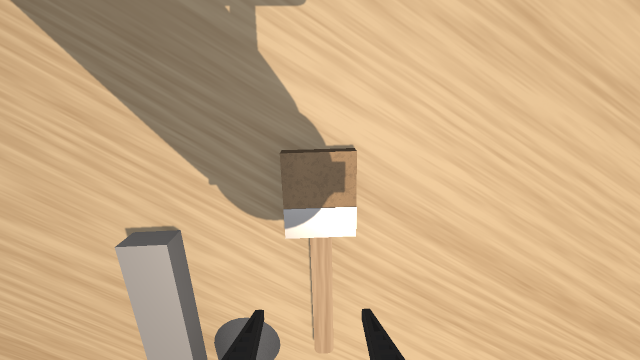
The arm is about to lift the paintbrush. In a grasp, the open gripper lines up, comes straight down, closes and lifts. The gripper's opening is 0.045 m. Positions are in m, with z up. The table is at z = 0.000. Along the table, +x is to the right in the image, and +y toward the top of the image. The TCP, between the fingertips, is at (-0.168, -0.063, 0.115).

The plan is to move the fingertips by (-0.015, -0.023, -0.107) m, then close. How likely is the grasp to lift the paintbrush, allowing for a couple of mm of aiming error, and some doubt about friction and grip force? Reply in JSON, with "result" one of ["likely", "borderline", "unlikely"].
{"result": "unlikely"}

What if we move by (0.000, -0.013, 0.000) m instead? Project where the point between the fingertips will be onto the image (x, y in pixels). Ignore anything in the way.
(313, 335)

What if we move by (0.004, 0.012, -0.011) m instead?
(320, 276)

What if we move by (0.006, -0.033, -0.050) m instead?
(322, 297)

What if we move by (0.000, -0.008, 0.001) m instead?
(313, 329)

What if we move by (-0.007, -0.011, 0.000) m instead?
(297, 333)

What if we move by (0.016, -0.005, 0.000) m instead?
(347, 321)
